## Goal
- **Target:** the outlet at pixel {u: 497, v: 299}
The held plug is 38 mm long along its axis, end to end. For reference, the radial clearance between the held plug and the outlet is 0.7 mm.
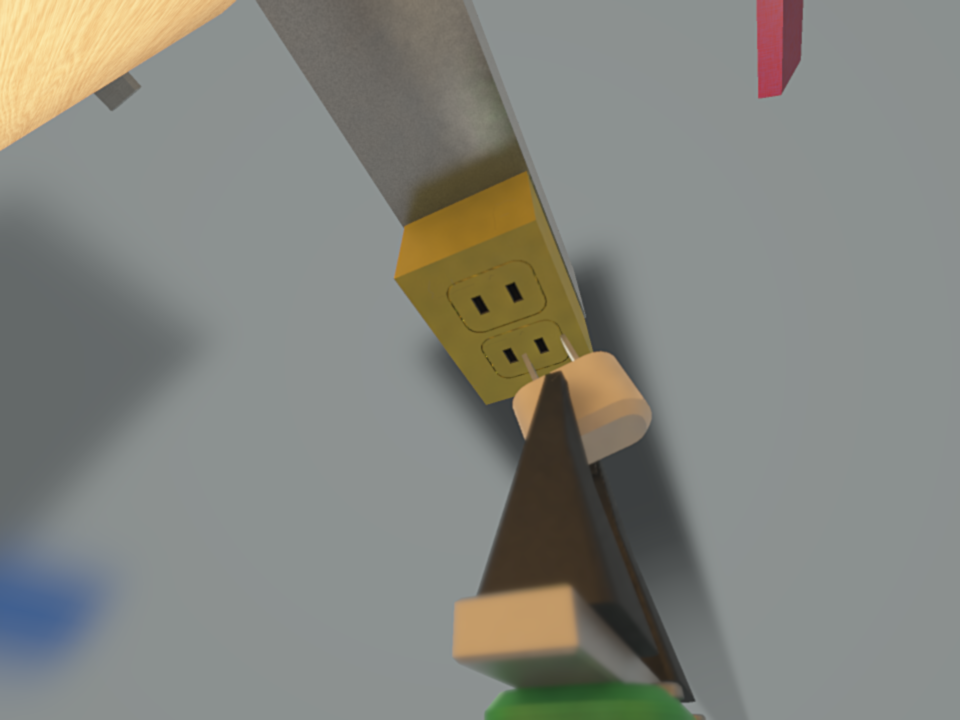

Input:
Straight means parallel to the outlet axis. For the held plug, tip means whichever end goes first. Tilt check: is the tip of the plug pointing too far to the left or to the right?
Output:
left
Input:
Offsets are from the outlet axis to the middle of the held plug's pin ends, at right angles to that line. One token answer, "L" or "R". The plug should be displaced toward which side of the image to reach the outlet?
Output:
L
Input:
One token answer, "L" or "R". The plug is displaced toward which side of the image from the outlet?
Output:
R
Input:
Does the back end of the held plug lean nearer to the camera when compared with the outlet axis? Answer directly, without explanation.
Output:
Yes
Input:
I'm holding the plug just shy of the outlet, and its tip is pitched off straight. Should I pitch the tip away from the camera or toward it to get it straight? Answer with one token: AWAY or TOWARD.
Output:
TOWARD
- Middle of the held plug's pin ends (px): [545, 350]
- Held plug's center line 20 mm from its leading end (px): [569, 394]
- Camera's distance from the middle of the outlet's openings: 15.7 cm
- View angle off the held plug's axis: 42.1°
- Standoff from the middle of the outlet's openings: 25 mm
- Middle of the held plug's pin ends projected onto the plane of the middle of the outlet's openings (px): [537, 298]
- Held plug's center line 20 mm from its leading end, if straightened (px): [553, 402]
